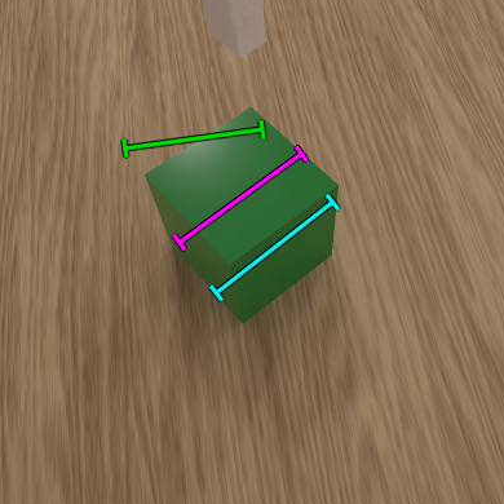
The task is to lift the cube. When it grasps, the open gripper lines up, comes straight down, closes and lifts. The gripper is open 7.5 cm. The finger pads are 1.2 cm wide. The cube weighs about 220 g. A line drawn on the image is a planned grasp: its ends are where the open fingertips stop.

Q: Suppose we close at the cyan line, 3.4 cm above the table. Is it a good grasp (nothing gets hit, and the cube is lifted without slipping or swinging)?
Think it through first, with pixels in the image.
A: Open fingertips: (216, 293) and (332, 202)
Way in: clear.
The fingers overlap it by 2.8 cm from their tips.
Width at the pads: 6.2 cm
Once gripped, the pads press on it head-on.
Weight: about 220 g
Center of mass: (246, 218), 2.3 cm horizontally from the middle of where it's gripped
The pads can hold that.
Answer: Yes
